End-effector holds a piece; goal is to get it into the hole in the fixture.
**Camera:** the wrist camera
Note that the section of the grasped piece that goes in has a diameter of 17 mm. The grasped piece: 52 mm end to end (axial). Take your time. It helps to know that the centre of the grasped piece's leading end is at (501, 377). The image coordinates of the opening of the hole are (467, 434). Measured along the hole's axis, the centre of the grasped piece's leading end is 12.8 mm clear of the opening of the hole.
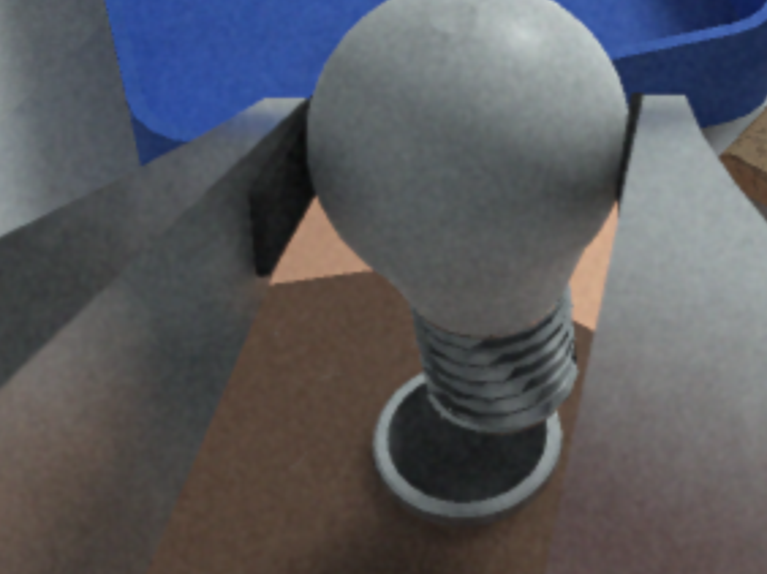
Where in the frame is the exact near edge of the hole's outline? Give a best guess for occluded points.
(469, 502)

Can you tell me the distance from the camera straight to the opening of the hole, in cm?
22.1 cm

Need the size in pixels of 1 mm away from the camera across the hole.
7.3

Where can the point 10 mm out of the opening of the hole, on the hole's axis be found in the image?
(465, 381)

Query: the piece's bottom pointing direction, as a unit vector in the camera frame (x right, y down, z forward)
[0.00, 0.75, 0.66]

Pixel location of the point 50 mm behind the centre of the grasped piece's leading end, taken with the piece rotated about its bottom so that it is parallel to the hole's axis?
(495, 44)

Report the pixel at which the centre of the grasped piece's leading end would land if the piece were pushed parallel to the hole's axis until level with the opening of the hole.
(503, 445)

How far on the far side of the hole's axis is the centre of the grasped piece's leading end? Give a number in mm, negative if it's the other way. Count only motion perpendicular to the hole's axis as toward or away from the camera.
-2

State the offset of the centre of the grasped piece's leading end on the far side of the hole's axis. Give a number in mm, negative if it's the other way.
-2

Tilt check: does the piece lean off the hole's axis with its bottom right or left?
Right

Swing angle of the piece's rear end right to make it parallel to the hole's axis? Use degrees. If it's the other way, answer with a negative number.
4

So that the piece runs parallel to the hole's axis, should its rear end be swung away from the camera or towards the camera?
Towards
